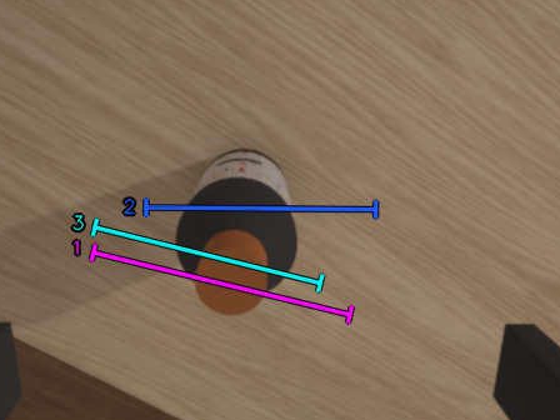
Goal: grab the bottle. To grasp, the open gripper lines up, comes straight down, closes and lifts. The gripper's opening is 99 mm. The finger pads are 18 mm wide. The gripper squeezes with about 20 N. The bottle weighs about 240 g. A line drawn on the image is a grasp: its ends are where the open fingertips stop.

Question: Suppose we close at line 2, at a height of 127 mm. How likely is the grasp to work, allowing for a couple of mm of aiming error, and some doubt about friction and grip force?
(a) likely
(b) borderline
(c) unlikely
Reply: c
